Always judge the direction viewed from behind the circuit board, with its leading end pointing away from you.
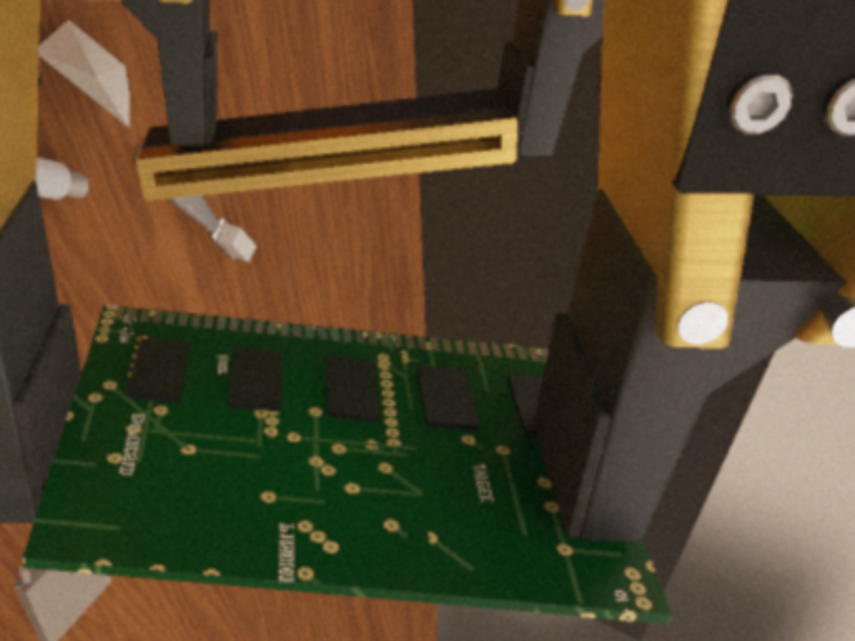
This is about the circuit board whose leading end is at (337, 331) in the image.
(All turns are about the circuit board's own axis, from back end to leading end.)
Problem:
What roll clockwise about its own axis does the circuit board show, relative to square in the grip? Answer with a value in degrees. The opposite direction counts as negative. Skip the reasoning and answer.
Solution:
6
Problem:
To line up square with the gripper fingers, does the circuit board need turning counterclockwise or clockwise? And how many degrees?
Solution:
6° counterclockwise
